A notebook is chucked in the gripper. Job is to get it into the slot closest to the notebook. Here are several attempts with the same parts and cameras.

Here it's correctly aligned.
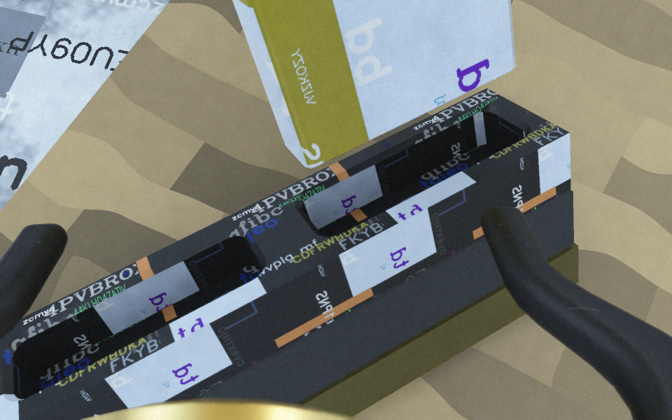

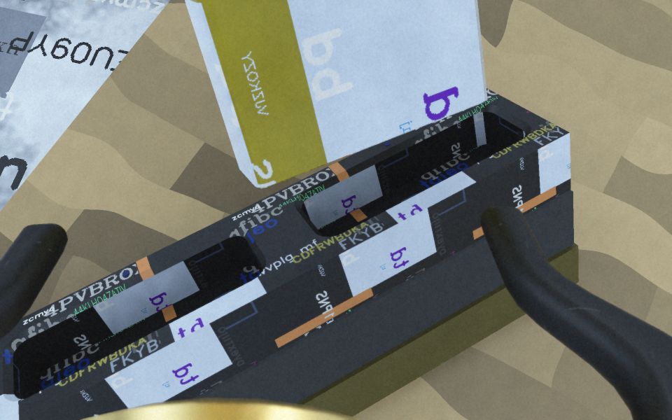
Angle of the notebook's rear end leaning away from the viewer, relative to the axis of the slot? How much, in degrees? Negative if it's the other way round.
10
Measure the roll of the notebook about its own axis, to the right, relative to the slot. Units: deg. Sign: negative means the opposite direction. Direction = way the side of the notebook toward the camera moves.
1

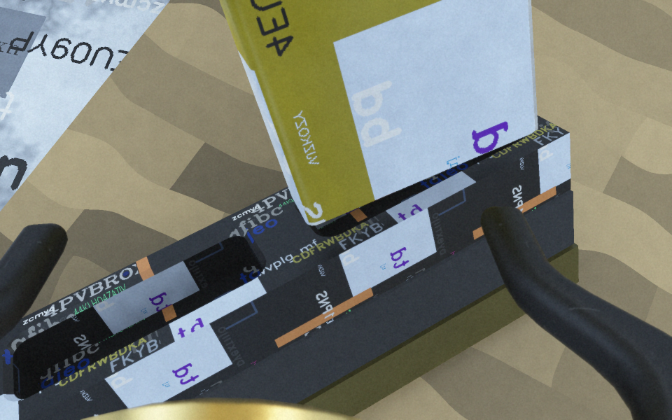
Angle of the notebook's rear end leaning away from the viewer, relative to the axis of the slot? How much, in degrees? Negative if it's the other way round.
1
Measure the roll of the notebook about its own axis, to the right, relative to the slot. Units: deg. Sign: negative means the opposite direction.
-6

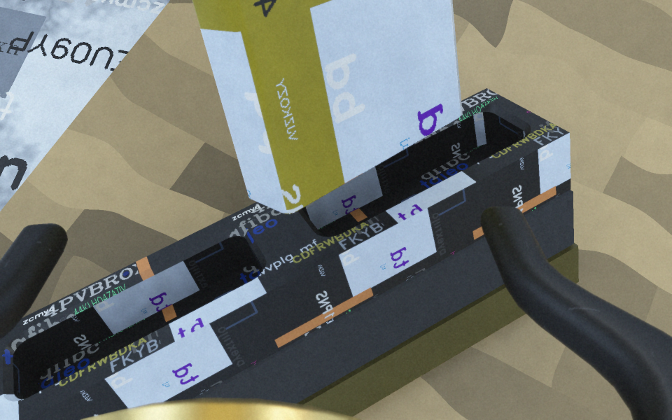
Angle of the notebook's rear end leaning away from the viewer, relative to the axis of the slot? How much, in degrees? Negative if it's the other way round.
9
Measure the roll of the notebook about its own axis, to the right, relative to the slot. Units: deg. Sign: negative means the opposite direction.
18

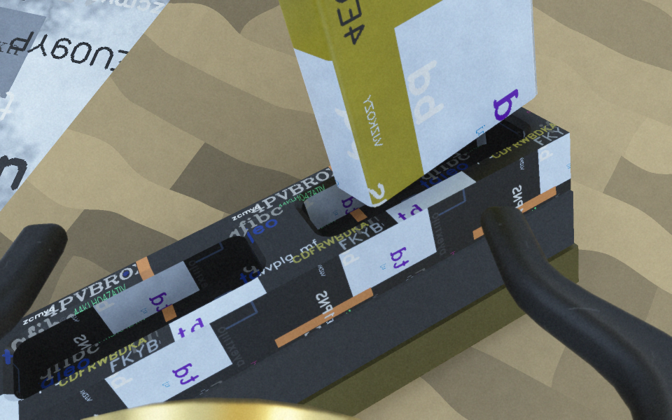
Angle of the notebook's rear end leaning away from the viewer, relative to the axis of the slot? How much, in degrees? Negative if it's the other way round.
0
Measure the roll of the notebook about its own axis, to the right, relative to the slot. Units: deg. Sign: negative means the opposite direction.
11

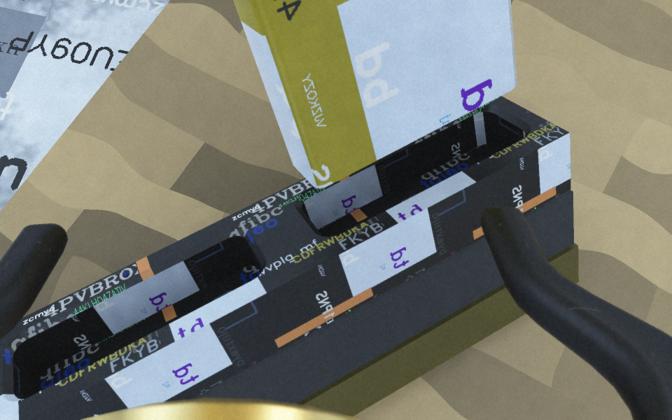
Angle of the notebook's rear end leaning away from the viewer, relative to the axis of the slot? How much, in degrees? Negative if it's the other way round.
0
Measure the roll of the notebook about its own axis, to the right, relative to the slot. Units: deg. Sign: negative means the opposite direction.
1

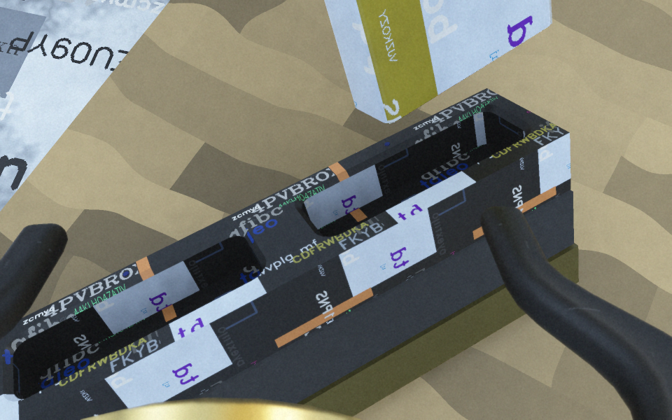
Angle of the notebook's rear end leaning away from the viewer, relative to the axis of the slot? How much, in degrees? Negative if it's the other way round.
-1
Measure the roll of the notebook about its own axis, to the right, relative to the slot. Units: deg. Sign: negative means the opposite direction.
8
